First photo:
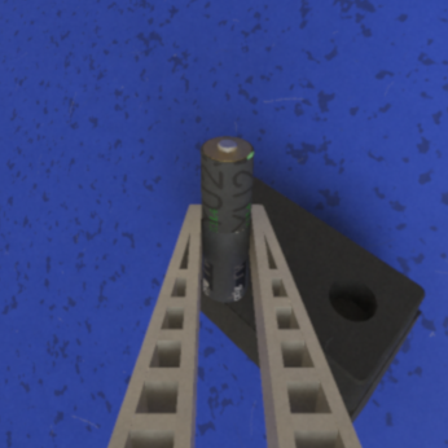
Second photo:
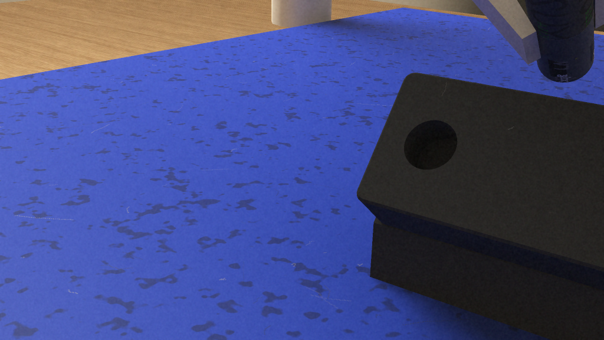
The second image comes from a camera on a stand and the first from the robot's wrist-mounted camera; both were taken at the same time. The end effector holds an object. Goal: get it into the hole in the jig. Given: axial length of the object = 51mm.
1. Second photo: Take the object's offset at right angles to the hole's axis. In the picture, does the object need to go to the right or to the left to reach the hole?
It needs to go to the left.
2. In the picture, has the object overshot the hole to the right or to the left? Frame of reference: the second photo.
It has overshot to the right.
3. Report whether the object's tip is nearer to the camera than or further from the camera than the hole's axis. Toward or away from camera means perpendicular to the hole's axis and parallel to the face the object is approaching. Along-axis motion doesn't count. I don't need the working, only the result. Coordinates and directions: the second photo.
further
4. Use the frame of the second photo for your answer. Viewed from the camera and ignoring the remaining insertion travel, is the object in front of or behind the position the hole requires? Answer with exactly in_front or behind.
behind
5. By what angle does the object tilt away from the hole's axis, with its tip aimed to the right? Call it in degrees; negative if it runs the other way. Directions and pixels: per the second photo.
-1
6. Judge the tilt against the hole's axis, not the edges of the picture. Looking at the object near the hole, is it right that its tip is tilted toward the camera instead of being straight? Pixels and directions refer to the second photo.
No
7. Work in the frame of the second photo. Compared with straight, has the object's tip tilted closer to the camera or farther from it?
Farther from the camera.
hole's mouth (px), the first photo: [352, 299]
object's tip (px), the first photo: [225, 284]
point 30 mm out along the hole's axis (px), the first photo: [373, 240]
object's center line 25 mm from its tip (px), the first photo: [226, 222]
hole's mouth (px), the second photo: [430, 144]
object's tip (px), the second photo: [565, 57]
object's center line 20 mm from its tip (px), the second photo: [561, 24]
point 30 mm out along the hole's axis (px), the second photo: [396, 93]
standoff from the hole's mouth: 7.3 mm
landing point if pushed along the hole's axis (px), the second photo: [568, 71]
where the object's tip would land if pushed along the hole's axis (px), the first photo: [224, 297]
